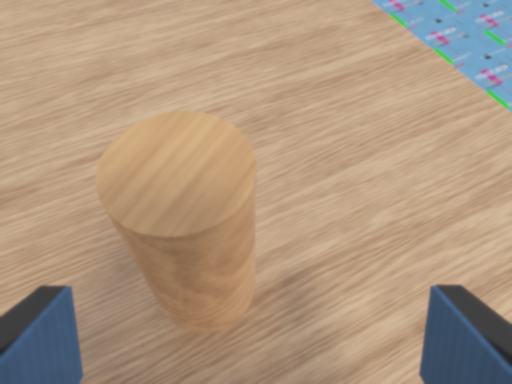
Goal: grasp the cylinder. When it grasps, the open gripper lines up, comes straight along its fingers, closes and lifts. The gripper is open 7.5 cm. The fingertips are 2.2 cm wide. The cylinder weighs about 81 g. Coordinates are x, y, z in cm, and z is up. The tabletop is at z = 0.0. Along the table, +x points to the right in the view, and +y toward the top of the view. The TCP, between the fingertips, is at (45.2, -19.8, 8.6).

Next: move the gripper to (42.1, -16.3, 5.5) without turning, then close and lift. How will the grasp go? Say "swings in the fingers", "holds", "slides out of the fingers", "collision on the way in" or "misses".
holds

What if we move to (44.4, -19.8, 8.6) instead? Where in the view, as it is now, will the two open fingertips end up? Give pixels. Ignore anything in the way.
(40, 332) and (387, 331)
